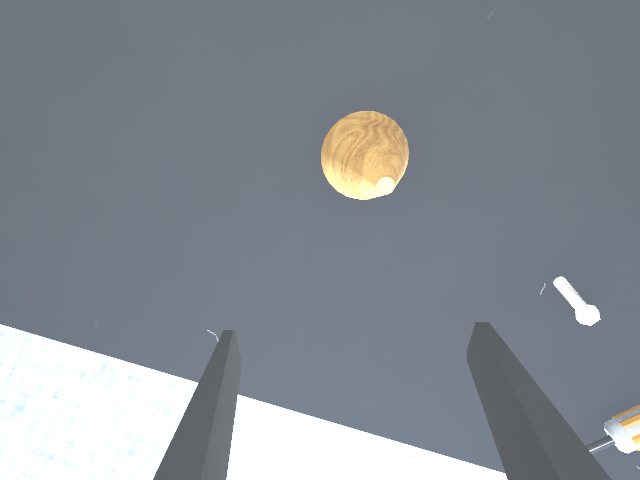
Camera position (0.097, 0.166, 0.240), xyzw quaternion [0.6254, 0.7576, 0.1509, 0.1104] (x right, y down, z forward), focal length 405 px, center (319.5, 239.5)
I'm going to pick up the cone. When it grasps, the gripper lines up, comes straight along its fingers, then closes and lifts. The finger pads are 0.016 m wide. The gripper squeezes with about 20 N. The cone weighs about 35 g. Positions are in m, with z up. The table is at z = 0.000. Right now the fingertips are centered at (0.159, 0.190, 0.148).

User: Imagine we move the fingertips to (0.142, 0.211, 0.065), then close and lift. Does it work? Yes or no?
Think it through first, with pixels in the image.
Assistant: Open fingertips: (320, 207) and (459, 203)
Their height above the table: 0.065 m
Way in: clear.
The fingers overlap it by 0.003 m from their tips.
They only catch its edge, so the first finger pushes it aside.
Answer: No

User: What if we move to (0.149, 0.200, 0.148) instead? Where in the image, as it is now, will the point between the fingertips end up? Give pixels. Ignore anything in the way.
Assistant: (400, 316)

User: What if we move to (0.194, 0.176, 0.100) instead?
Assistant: (290, 337)

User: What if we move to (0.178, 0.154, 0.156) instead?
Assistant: (206, 397)

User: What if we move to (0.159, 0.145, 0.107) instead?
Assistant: (219, 252)

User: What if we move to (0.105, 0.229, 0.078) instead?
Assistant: (464, 136)

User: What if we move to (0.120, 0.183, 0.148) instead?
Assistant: (361, 198)

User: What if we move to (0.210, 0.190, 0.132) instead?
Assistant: (317, 433)

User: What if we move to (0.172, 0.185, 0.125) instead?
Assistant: (324, 329)
